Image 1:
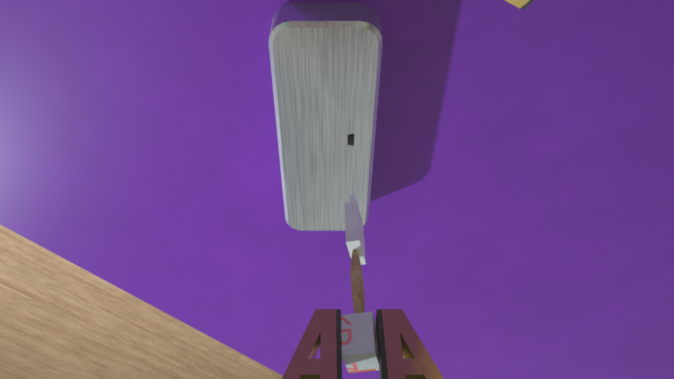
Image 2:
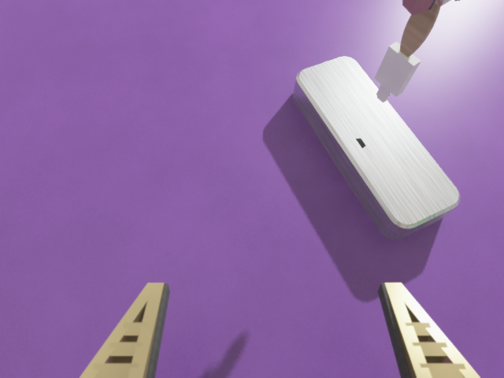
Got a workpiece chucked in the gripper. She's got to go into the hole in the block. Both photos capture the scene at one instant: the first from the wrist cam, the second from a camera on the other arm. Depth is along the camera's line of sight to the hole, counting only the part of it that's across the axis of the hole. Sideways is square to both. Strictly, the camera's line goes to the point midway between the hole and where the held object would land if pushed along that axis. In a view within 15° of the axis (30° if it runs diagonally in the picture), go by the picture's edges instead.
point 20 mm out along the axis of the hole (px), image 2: [377, 112]
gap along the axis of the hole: 25.7 mm
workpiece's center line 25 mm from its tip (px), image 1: [356, 263]
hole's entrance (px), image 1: [350, 139]
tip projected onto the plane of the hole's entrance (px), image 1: [350, 142]
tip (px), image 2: [380, 99]
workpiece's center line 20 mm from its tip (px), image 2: [402, 57]
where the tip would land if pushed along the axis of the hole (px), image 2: [359, 140]
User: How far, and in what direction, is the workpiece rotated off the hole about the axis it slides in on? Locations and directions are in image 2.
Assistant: 12 degrees counterclockwise
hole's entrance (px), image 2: [361, 142]
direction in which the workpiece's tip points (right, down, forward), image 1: [0.00, -0.69, 0.72]
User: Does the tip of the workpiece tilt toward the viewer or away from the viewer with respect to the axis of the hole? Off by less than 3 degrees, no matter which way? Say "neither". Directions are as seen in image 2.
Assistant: neither
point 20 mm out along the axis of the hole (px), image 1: [352, 180]
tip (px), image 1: [353, 196]
